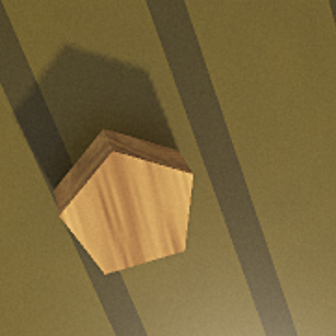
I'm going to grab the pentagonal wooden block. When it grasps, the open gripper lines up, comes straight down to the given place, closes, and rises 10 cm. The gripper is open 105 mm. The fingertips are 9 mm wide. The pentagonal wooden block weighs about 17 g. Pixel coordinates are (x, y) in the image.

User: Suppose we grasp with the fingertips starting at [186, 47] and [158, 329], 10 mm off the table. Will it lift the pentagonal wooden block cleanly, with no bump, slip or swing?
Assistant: Yes.
